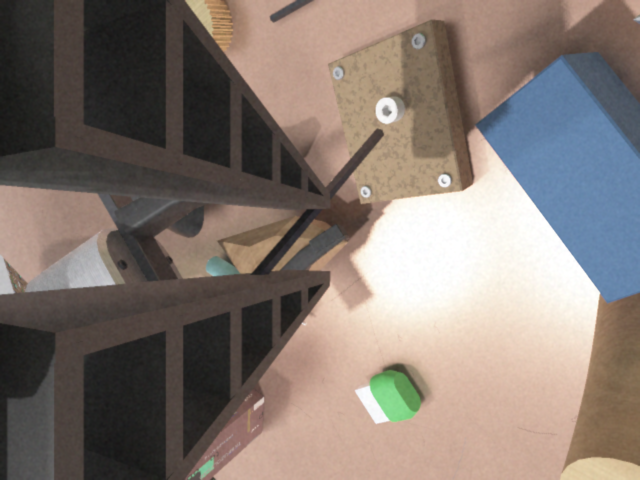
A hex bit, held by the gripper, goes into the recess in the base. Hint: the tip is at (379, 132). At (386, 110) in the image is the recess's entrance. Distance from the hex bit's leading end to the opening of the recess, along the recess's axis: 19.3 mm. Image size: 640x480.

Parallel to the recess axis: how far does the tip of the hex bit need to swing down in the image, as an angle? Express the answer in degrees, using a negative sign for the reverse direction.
21.0
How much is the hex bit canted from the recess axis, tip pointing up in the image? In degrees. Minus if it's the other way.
21.0
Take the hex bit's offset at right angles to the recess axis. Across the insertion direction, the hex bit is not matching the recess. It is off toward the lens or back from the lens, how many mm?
Toward the lens, 7.1 mm.
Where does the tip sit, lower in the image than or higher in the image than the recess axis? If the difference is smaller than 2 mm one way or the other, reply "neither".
Lower
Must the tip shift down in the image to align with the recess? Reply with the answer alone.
No
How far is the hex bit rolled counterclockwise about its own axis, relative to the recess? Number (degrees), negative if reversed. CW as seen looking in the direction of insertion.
-2.4
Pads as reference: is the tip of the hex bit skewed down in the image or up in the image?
Up
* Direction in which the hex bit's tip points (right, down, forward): [0.51, -0.64, 0.57]
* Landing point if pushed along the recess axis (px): (405, 125)
